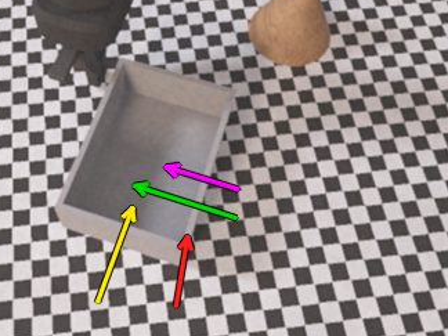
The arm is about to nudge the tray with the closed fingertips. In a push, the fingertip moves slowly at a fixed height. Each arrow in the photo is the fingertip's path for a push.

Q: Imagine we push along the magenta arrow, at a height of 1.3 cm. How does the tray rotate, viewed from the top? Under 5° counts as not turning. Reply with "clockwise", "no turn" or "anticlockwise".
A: no turn
